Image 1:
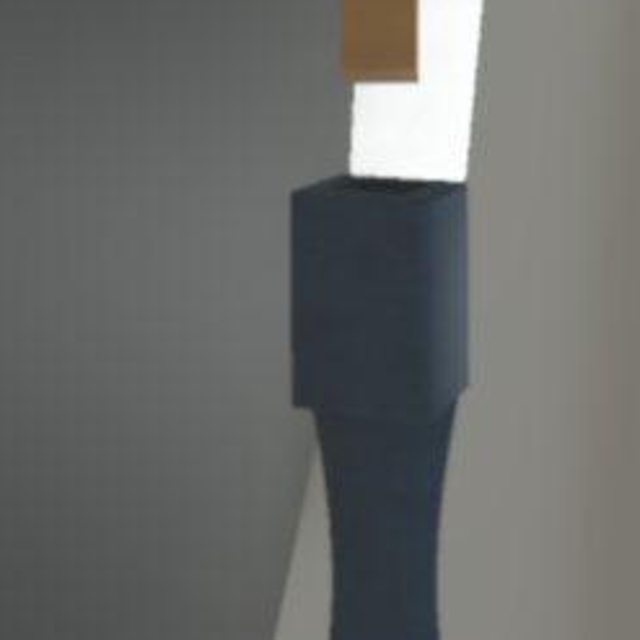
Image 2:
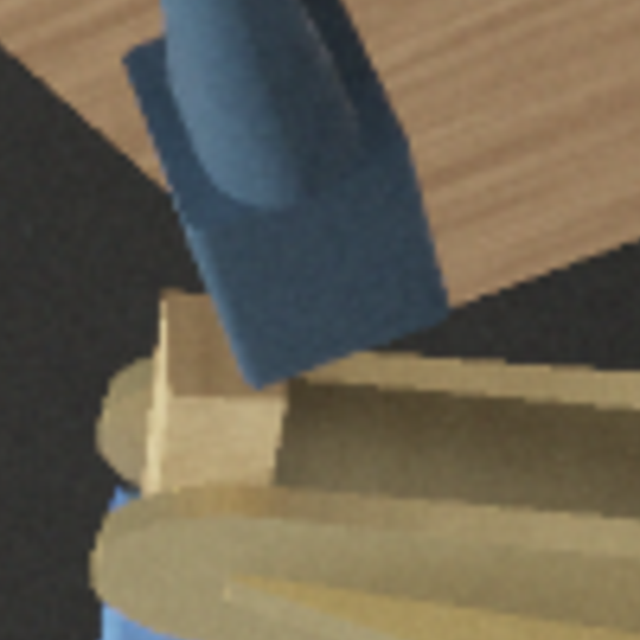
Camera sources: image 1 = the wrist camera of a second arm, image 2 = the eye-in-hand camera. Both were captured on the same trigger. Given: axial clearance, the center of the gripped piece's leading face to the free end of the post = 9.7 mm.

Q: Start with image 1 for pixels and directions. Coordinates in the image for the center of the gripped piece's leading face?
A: [380, 185]
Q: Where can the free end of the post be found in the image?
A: [380, 77]
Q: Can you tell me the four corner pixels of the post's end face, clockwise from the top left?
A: [339, 70], [417, 70], [420, 84], [347, 84]
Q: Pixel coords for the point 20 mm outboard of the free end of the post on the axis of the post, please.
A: [380, 315]
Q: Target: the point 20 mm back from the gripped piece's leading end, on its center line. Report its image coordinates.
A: [382, 430]
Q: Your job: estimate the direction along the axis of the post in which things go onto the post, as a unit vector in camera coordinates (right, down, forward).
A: [0.02, -0.97, 0.24]
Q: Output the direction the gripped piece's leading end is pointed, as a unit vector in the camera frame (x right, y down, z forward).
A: [-0.01, -1.00, 0.00]
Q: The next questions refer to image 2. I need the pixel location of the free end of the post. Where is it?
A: [224, 345]
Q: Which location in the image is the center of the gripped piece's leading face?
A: [314, 266]
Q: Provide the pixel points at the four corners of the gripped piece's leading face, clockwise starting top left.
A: [179, 217], [376, 143], [456, 319], [250, 396]
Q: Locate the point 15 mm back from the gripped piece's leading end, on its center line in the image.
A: [268, 122]
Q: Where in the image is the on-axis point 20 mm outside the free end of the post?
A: [249, 162]
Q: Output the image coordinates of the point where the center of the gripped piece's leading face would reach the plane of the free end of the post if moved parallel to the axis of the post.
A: [299, 351]
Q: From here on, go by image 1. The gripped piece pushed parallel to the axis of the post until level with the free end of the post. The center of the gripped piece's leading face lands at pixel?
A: [380, 68]
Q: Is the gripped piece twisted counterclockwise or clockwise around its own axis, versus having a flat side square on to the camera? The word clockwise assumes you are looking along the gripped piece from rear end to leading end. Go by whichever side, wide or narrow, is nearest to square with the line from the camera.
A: Counterclockwise
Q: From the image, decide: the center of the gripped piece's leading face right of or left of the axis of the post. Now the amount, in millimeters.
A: 0.0 mm
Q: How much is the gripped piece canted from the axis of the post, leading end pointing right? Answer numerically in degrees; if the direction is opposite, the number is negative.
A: -0.5
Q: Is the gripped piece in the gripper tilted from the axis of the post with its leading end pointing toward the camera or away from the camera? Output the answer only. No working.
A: Toward
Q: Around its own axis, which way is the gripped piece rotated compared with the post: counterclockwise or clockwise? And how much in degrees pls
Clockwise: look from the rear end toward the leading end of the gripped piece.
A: Counterclockwise, 16.8°
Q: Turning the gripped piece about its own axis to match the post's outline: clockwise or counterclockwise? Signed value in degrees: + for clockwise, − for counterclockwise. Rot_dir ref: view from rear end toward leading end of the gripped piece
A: +16.8
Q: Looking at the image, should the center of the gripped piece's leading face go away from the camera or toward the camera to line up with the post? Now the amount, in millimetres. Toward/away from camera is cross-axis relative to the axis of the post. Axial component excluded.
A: Away, 4.2 mm
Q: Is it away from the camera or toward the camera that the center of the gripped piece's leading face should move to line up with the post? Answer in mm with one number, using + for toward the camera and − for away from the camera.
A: -4.2
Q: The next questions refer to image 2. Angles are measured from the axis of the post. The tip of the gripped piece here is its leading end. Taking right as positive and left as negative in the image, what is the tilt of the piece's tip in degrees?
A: 13.6°
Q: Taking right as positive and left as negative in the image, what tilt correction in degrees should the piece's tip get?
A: -13.6°
